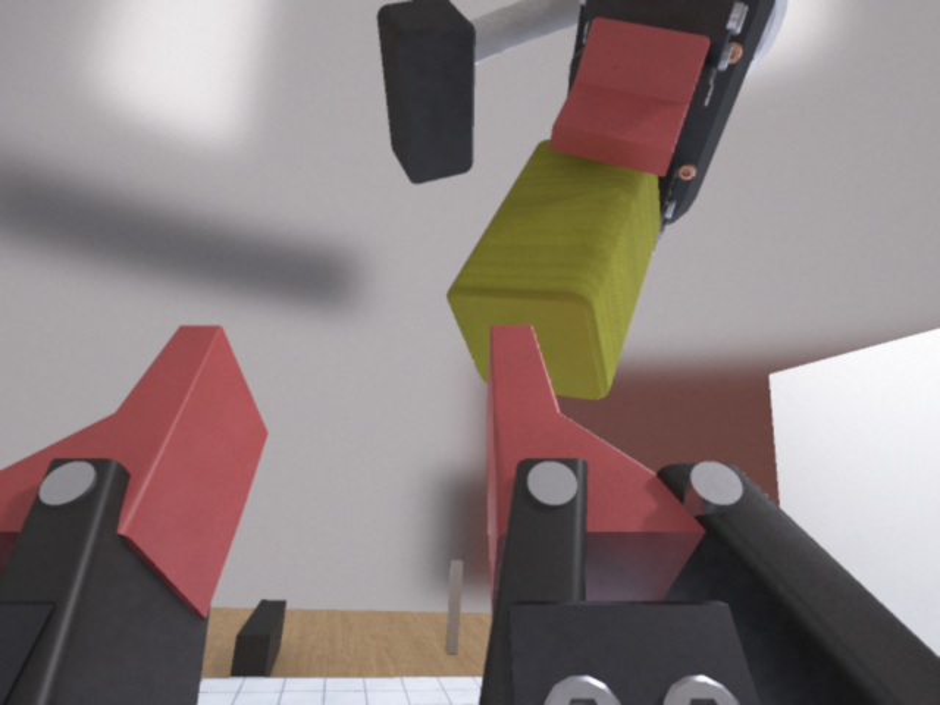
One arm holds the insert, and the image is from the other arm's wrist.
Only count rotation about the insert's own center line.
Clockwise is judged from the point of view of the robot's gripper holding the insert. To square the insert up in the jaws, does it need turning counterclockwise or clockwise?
counterclockwise

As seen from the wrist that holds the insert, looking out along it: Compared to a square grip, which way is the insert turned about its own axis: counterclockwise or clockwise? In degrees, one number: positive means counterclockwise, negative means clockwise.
-19

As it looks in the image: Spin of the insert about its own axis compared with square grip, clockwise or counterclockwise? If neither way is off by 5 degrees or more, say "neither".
counterclockwise

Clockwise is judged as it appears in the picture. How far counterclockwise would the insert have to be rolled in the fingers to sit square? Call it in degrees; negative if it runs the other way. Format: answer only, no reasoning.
-19
